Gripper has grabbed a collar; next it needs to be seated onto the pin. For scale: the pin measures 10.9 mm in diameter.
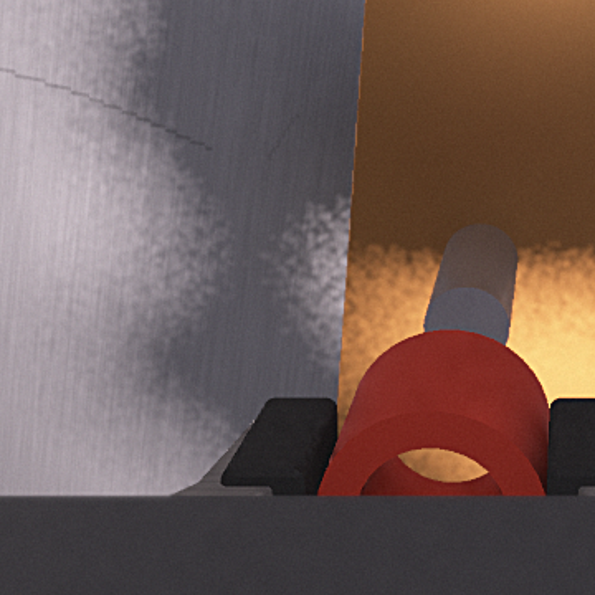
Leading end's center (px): [451, 422]
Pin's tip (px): [466, 328]
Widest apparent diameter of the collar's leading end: 199 px
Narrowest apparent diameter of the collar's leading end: 183 px
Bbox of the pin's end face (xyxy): [423, 287, 509, 368]
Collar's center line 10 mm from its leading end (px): [442, 467]
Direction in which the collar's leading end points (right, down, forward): [0.00, -0.22, 0.98]
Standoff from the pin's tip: 24 mm
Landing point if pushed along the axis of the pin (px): [468, 335]
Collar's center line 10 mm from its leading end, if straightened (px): [442, 467]
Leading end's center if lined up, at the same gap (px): [449, 413]
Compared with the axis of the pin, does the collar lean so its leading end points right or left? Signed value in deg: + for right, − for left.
0
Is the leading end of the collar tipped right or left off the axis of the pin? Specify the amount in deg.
0 degrees
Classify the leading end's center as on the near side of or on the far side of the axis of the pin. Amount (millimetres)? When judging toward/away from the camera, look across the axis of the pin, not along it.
Far side, 1 mm
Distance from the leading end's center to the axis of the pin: 1 mm
